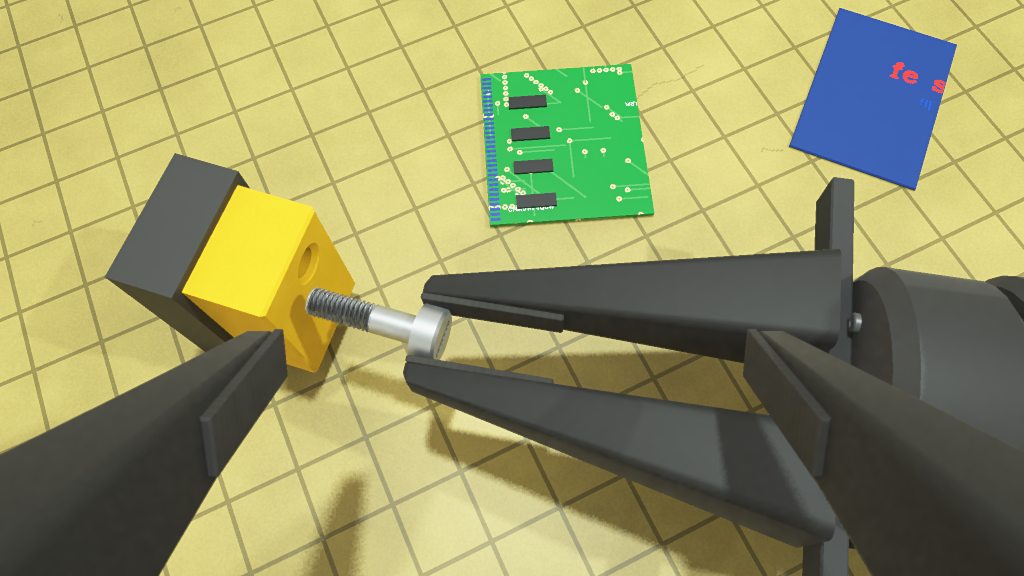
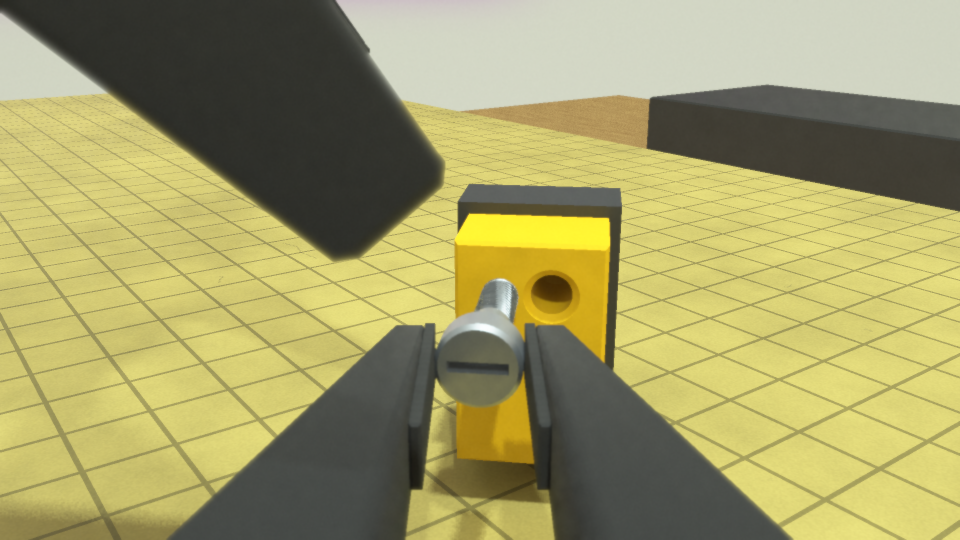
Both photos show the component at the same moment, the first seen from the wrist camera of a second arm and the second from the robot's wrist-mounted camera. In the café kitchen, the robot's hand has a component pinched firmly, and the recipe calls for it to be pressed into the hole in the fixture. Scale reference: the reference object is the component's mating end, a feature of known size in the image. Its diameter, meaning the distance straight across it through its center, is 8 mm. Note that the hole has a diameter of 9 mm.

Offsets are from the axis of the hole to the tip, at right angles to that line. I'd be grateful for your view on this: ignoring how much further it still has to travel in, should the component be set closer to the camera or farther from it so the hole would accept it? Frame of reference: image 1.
farther

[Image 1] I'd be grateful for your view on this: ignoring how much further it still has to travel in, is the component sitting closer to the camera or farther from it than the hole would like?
closer

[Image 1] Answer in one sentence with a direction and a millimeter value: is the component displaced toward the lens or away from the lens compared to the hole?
It is displaced 5 mm toward the lens.

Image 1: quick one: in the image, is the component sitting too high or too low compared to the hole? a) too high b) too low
b
